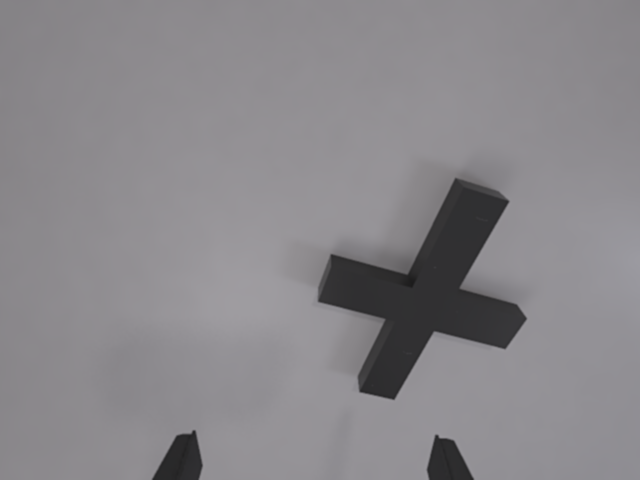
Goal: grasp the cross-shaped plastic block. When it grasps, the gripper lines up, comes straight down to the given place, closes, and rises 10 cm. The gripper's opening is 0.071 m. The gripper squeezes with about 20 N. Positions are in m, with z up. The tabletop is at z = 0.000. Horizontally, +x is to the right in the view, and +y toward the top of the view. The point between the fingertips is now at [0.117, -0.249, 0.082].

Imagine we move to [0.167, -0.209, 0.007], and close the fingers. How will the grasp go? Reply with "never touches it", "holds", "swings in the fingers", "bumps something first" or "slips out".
holds

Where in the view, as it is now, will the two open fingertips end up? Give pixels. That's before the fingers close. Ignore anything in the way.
[353, 225] and [518, 228]

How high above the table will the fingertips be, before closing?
0.007 m

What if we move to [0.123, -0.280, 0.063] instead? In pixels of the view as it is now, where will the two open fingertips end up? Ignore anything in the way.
[242, 452] and [424, 455]

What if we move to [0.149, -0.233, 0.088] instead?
[303, 432] and [561, 436]

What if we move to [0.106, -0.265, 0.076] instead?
[182, 457] and [390, 461]

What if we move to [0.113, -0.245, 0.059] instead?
[206, 376] and [404, 380]

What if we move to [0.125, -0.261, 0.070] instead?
[237, 434] and [439, 438]
